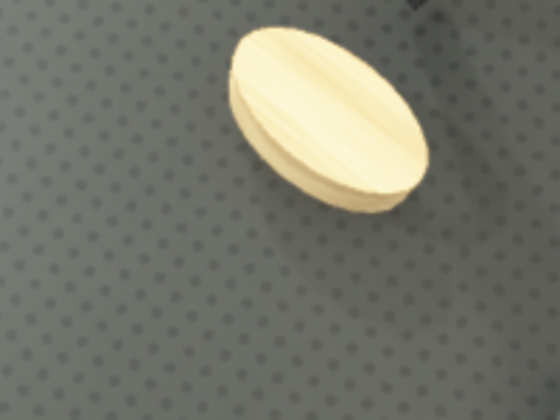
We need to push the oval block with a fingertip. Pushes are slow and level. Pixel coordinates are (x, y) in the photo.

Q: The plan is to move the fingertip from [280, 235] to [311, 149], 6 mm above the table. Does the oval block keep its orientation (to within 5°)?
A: Yes
